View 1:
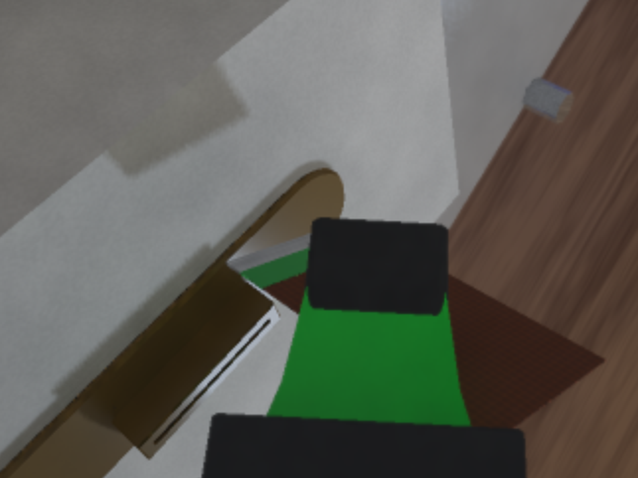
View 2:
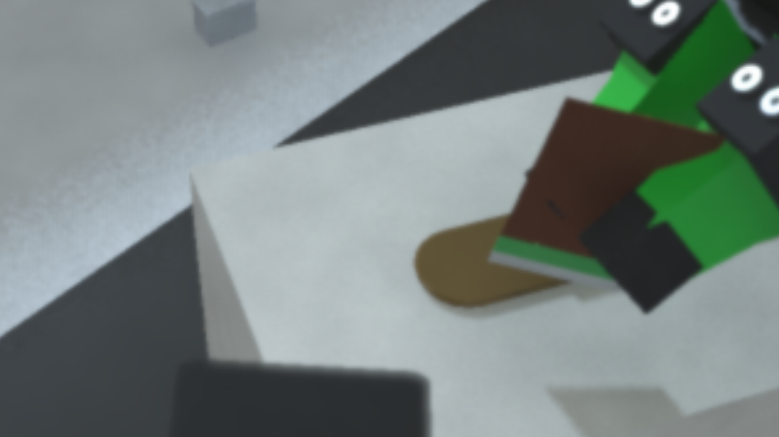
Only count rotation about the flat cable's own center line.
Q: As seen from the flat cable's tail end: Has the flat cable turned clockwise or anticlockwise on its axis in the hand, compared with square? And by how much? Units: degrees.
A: Clockwise, 30°
